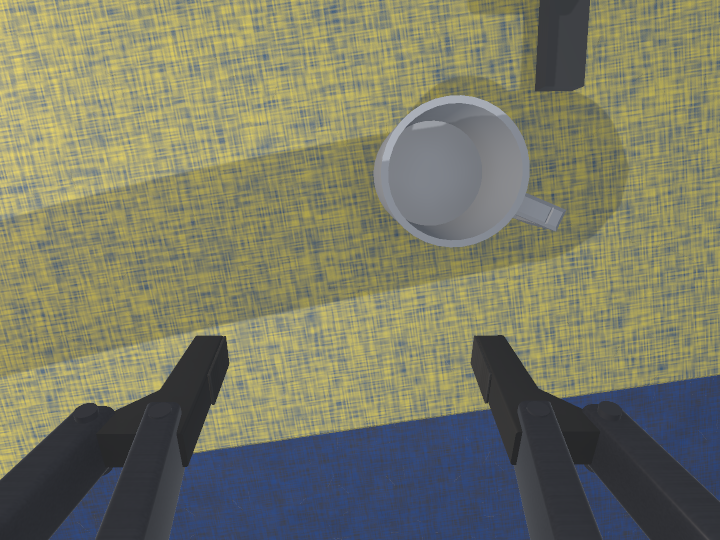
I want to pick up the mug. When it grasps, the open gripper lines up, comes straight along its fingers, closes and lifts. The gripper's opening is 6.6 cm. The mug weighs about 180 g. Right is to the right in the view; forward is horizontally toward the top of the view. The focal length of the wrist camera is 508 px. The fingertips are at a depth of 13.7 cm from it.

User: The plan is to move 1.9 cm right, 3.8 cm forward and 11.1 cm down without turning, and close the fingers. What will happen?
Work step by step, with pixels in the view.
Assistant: Open fingertips: (319, 194) and (459, 194)
Their height above the table: 8.5 cm
Way in: clear.
Between the pads: nothing. They close 0.4 cm short of it.
Answer: The fingers miss it, and close on air.
